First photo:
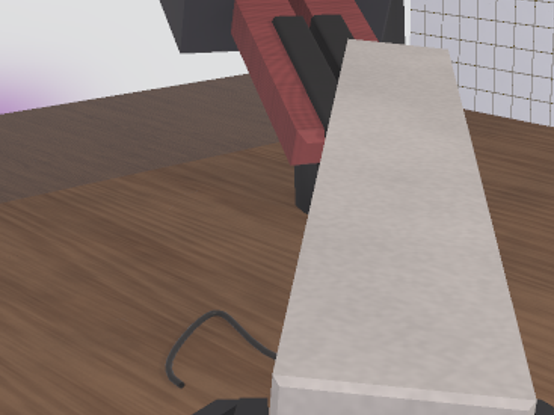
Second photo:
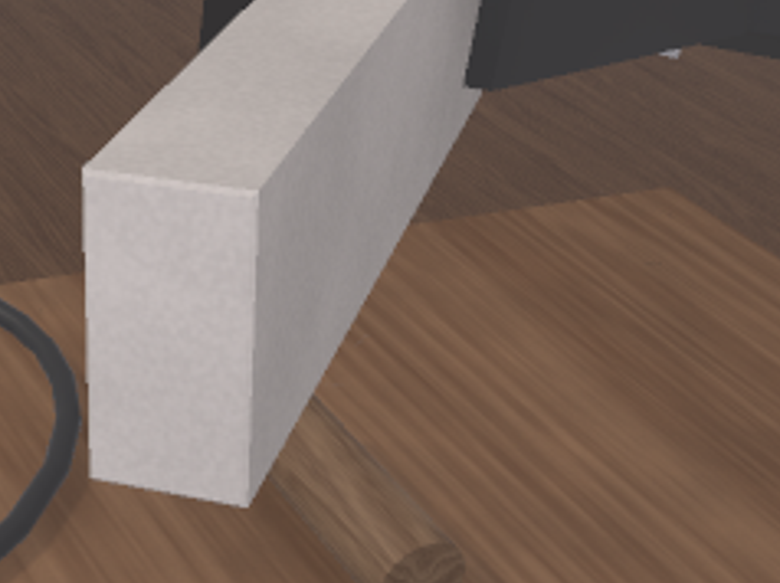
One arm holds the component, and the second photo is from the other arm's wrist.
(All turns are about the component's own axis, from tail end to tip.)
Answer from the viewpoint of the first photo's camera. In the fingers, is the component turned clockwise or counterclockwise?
clockwise

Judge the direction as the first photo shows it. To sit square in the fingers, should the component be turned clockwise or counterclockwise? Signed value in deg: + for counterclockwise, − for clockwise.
6

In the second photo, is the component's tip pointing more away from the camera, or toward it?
toward
